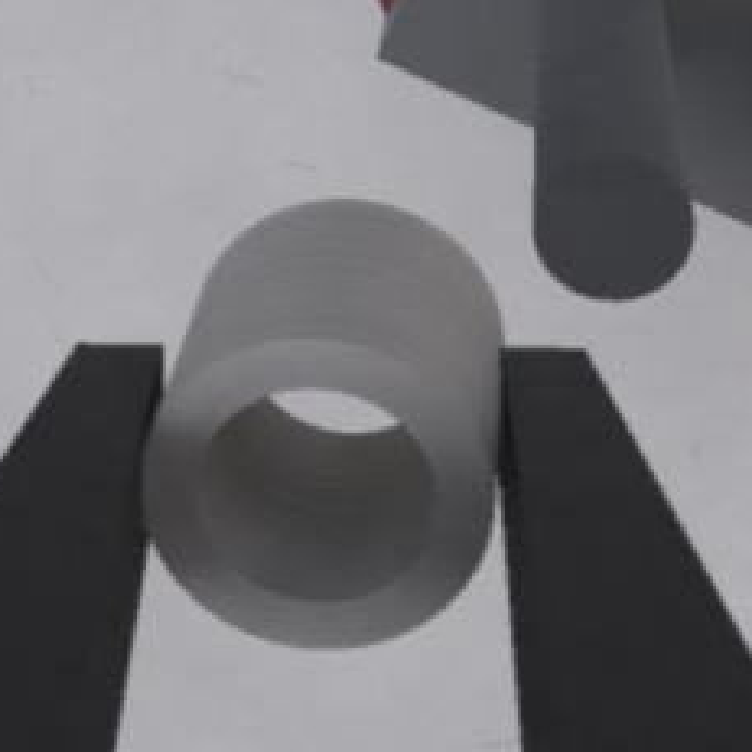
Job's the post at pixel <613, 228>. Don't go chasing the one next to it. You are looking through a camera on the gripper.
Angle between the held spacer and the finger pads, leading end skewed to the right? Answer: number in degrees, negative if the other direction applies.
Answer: 5

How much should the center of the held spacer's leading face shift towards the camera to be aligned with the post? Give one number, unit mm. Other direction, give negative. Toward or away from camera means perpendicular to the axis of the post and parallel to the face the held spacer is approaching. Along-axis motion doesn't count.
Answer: -1

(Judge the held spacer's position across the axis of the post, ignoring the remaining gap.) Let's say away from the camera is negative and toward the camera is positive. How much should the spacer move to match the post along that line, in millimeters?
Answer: -1 mm

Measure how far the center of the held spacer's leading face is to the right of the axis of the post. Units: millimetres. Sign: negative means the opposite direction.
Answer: -22

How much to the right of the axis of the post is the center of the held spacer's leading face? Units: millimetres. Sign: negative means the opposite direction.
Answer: -22

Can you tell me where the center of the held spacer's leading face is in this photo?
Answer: (349, 339)

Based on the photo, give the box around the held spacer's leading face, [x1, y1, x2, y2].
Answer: [194, 197, 504, 474]

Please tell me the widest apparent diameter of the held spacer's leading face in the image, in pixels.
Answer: 311 px

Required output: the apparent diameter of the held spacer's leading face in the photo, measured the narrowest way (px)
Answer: 275 px

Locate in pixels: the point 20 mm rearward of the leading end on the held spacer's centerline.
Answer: (319, 484)

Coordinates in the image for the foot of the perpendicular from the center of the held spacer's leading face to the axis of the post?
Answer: (622, 373)
